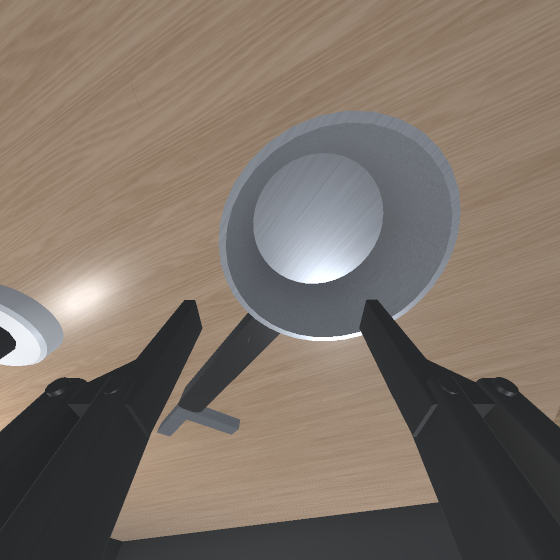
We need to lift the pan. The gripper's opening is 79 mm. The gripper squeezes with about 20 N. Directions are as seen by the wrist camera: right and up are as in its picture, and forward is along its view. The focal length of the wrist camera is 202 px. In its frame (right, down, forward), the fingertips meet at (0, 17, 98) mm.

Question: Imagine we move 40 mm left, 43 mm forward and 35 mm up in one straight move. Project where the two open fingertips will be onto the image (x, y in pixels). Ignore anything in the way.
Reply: (166, 254) and (279, 254)

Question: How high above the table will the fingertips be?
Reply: 23 mm

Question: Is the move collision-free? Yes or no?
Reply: Yes

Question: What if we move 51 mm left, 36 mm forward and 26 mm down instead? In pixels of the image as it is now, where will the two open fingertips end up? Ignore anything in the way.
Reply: (144, 345) and (262, 345)

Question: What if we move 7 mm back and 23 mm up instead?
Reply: (192, 265) and (369, 265)

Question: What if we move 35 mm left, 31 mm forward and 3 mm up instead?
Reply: (163, 301) and (287, 301)

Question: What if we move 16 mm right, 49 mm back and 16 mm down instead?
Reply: (185, 413) and (509, 413)
